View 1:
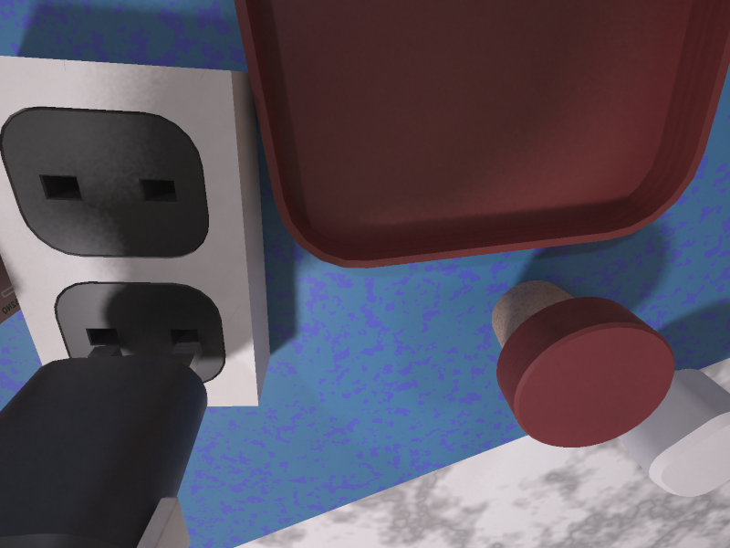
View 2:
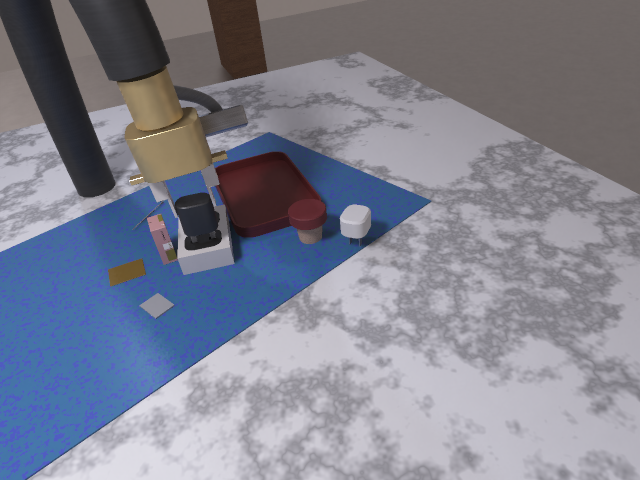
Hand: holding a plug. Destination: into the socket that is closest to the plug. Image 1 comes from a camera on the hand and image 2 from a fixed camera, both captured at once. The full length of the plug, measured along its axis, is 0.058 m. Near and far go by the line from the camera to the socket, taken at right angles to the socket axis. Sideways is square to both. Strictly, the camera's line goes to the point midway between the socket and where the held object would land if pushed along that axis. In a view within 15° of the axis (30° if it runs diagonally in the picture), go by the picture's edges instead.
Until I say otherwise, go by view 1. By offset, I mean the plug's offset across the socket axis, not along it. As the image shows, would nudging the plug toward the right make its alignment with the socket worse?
Yes

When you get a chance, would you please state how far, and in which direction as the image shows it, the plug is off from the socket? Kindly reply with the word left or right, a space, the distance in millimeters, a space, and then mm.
right 3.2 mm

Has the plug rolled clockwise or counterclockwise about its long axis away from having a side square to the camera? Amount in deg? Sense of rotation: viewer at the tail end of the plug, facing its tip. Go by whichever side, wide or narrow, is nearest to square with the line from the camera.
counterclockwise, 35 degrees

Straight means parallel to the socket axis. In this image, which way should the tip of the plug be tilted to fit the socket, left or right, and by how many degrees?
Right, 3 degrees

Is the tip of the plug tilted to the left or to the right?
The tip is tilted to the left.

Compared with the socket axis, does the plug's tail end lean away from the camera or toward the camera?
away
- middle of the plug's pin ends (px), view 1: (150, 348)
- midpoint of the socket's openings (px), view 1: (144, 337)
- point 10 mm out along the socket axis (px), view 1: (127, 359)
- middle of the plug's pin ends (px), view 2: (204, 239)
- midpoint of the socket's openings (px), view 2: (203, 239)
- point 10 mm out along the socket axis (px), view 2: (201, 232)
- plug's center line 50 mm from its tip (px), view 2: (194, 205)
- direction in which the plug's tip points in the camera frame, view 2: [0.06, 0.76, 0.65]
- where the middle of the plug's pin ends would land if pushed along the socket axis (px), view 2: (204, 240)
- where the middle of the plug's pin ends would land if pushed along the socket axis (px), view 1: (153, 345)
